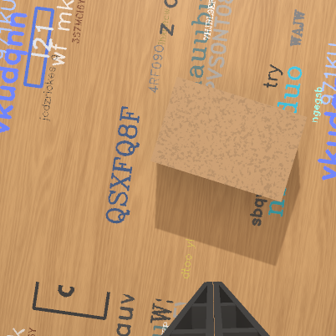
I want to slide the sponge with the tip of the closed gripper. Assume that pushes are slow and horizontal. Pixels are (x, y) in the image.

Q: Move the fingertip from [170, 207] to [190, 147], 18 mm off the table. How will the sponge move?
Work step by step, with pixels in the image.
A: In the image, it goes mostly up.
The center of mass is at [227, 140].
The push's line passes left of the center of mass.
Pushing up, left of the center of mass, turns it clockwise.
Answer: It slides, and turns clockwise by about 20° (seen from above).
